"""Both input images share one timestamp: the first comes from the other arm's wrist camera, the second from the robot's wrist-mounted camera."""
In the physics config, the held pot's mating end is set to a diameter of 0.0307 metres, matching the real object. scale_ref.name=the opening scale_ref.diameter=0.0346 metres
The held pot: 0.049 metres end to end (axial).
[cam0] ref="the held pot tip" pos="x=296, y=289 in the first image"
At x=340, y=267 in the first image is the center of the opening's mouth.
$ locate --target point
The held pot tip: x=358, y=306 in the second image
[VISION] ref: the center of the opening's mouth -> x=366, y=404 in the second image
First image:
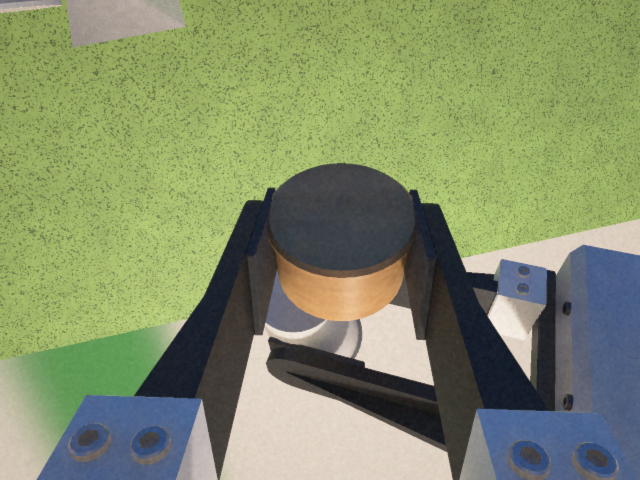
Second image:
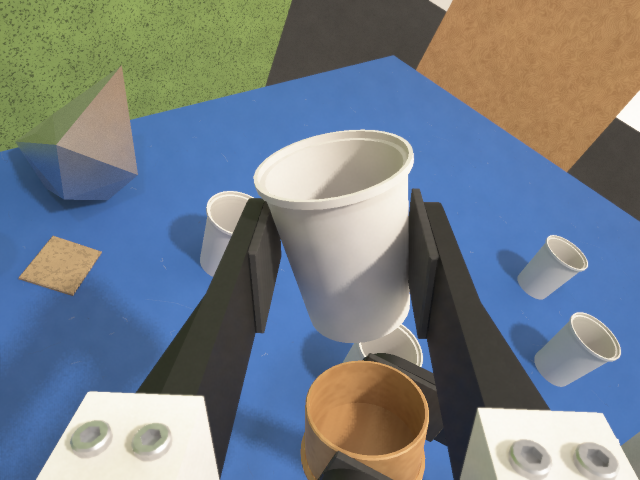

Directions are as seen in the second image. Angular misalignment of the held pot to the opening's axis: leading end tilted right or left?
Right
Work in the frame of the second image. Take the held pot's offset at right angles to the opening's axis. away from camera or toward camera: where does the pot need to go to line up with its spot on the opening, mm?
toward camera, 16.2 mm
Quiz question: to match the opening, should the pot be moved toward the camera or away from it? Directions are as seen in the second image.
Toward it
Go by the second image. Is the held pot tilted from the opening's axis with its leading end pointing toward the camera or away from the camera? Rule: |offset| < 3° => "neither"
Away
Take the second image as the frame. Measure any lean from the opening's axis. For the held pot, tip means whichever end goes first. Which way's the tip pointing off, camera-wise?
Away from the camera.
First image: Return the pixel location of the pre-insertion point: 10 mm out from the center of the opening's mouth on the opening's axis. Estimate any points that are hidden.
x=340, y=286
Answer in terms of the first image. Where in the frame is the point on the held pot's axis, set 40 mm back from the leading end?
x=313, y=328
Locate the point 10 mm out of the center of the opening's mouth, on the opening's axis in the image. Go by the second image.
x=368, y=380
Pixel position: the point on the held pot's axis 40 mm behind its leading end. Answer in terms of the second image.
x=337, y=191
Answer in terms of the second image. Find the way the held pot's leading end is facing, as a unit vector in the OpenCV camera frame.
[0.18, 0.82, 0.54]
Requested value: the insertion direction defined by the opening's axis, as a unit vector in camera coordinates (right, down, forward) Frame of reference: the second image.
[-0.02, 0.86, 0.51]
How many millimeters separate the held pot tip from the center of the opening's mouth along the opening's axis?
24.0 mm
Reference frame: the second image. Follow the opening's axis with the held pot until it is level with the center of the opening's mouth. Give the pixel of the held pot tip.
x=354, y=363
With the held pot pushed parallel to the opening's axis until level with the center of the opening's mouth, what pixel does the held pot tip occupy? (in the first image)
x=291, y=246
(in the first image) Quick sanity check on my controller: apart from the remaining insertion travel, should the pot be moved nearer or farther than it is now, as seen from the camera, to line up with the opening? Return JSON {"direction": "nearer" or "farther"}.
{"direction": "nearer"}
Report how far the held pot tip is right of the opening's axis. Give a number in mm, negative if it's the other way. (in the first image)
-14.4
